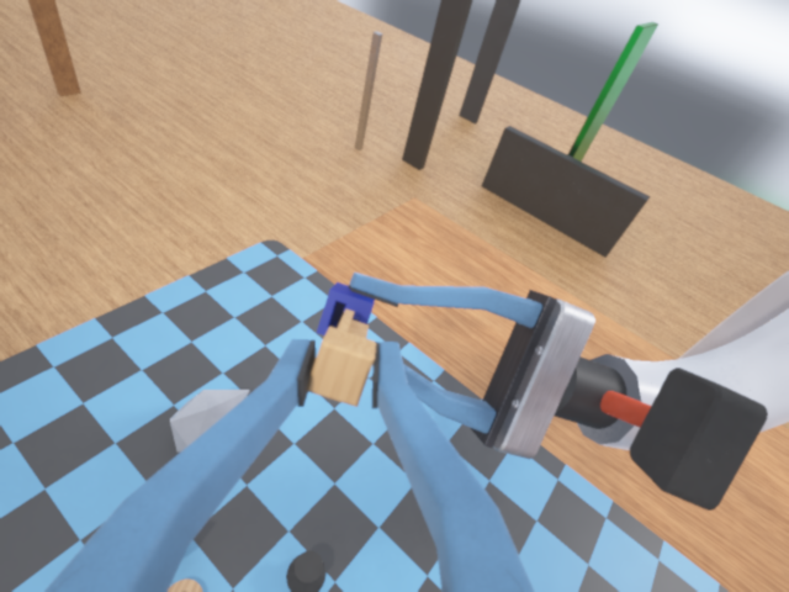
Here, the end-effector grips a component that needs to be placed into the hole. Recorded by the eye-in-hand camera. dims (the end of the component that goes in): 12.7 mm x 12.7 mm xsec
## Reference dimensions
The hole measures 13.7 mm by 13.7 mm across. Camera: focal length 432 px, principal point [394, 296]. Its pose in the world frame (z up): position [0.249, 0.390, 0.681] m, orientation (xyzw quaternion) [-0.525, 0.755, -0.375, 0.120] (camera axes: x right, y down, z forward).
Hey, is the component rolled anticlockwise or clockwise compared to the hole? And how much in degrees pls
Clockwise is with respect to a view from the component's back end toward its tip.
0.7 degrees clockwise

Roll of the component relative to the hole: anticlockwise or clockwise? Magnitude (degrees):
0.7 degrees clockwise

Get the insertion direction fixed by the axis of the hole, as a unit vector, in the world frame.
[0.68, -0.43, -0.60]

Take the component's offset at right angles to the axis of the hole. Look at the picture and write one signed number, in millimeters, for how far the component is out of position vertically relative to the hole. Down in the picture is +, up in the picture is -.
+2.1 mm

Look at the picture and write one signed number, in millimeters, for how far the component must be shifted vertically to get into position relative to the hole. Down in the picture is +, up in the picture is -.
-2.1 mm

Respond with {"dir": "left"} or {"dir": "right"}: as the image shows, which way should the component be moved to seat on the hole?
{"dir": "left"}

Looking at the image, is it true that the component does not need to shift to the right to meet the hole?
Yes

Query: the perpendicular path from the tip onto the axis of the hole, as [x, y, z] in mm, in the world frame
[3.3, 4.3, 0.6]

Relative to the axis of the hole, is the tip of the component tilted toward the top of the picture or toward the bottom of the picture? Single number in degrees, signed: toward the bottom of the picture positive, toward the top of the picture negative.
-2.3

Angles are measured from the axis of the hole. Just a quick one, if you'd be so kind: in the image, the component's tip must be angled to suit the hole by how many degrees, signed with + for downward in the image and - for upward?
+2.3°
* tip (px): [354, 325]
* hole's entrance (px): [345, 318]
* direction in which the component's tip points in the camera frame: [-0.02, -0.17, 0.98]

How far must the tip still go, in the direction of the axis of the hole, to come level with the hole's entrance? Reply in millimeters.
Can't tell exactly when looking along the axis: probably 0 to 22 mm. A side view would settle it.
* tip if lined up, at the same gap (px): [344, 320]
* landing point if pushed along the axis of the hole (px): [355, 322]
